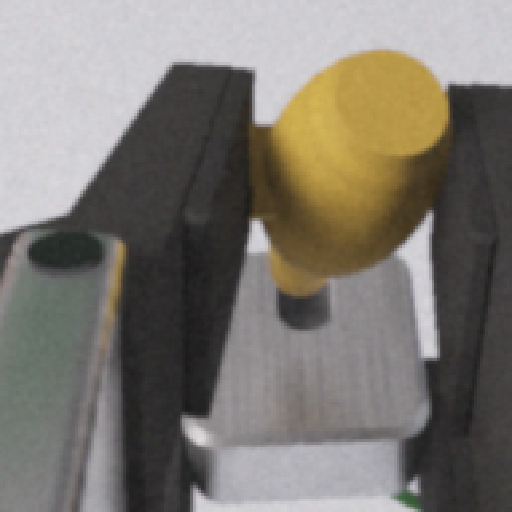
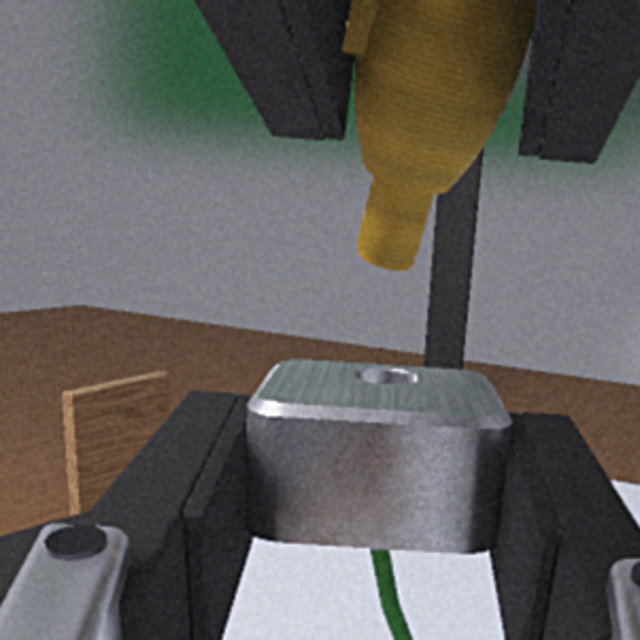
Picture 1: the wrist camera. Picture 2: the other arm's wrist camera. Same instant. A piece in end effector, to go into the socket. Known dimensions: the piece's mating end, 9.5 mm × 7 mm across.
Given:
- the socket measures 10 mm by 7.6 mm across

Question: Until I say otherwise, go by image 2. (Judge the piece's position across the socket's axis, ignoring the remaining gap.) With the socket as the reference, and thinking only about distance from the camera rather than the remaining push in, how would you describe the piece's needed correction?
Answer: Further from the camera

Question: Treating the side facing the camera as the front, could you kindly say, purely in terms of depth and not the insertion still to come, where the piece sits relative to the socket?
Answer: In front of it

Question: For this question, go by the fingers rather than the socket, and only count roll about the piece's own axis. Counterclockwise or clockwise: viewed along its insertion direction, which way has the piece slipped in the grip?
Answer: It has slipped counterclockwise in the grip.

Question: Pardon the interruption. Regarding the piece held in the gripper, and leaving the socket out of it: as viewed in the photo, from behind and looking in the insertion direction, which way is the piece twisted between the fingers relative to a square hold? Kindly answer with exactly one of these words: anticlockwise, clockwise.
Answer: anticlockwise

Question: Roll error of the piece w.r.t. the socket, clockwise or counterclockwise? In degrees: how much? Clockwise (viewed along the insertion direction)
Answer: 4 deg counterclockwise

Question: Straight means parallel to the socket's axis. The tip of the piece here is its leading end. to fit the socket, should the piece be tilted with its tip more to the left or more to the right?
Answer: right

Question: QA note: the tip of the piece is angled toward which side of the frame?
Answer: Left

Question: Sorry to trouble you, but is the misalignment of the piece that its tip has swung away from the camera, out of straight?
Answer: Yes

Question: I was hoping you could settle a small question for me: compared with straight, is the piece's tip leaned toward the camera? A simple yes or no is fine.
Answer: No

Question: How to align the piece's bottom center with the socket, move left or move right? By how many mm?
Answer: 1 mm right

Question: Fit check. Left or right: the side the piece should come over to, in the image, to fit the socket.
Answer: Right

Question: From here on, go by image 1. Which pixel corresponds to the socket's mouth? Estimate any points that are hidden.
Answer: [304, 298]

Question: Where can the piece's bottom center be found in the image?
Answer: [297, 259]

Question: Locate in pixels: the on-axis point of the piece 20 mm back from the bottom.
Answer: [338, 190]

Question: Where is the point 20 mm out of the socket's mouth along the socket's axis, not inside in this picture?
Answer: [304, 197]

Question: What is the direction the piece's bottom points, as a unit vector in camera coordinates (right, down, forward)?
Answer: [-0.25, 0.40, 0.88]

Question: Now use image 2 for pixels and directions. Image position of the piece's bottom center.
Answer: [384, 254]

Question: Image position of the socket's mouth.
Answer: [386, 375]

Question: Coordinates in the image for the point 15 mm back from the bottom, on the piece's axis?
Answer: [420, 123]

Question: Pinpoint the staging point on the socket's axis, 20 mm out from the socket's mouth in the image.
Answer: [396, 213]

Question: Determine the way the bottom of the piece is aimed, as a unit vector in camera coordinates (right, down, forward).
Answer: [-0.26, 0.76, 0.60]

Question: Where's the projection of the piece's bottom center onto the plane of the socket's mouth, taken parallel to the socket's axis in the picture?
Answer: [377, 383]

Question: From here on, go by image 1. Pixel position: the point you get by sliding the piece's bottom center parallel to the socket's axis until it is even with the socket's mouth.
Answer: [298, 333]

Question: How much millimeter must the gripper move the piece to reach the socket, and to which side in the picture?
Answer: 1 mm to the right

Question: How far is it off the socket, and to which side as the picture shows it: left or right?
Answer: 1 mm to the left
